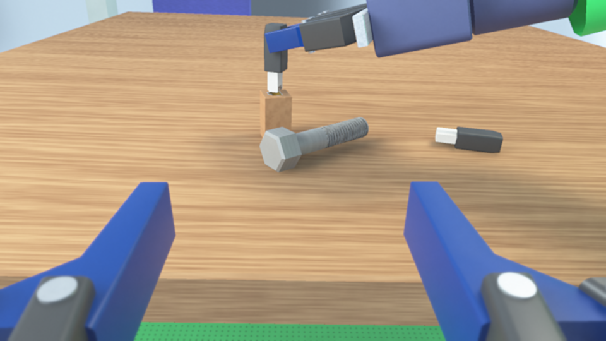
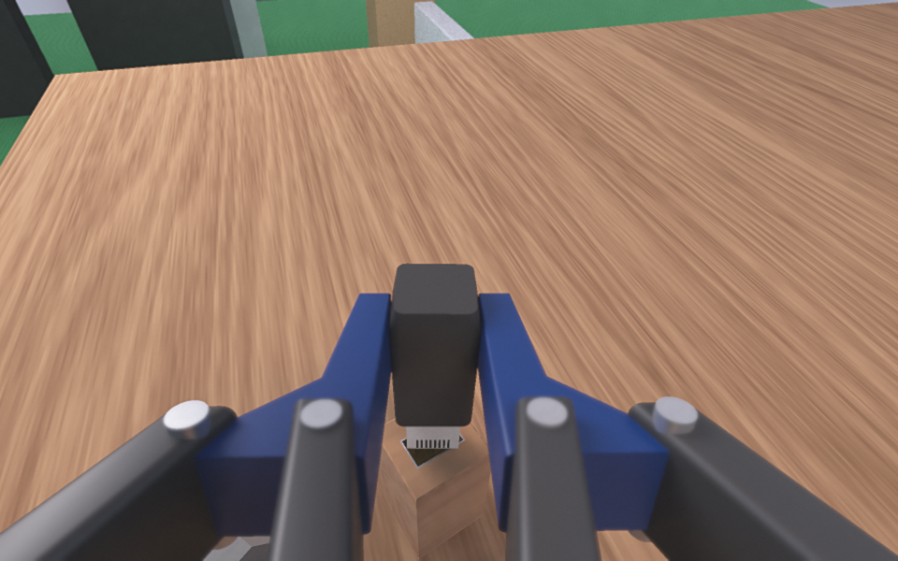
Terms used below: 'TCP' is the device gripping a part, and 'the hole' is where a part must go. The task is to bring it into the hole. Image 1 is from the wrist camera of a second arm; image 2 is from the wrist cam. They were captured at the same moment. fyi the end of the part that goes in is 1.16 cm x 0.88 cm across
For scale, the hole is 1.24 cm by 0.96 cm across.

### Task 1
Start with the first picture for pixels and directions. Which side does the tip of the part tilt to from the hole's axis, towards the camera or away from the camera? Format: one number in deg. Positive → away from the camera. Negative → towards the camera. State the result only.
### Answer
-0.5

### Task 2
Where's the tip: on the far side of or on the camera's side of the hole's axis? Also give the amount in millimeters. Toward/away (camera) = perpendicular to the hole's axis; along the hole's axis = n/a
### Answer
0.0 mm

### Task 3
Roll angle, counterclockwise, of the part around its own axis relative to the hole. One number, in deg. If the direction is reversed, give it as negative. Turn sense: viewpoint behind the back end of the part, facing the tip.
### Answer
-31.9

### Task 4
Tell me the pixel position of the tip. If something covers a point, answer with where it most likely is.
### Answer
[275, 90]

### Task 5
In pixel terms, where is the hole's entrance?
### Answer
[275, 93]

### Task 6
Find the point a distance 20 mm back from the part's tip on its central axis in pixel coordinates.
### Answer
[276, 63]

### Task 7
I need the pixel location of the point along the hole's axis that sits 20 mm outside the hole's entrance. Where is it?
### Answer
[276, 66]

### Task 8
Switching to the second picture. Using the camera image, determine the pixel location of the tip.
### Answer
[432, 435]

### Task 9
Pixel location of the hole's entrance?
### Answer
[432, 440]

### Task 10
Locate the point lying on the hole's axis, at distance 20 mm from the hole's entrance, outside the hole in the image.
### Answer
[432, 391]

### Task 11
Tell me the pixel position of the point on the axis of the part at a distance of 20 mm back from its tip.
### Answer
[433, 384]

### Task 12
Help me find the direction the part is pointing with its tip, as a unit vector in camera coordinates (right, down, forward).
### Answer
[-0.03, 0.73, 0.68]

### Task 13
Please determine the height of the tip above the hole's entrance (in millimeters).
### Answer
2.3

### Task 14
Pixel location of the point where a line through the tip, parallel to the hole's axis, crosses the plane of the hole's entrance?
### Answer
[432, 440]

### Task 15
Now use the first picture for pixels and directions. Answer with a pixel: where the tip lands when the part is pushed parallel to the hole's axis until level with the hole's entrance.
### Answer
[275, 93]
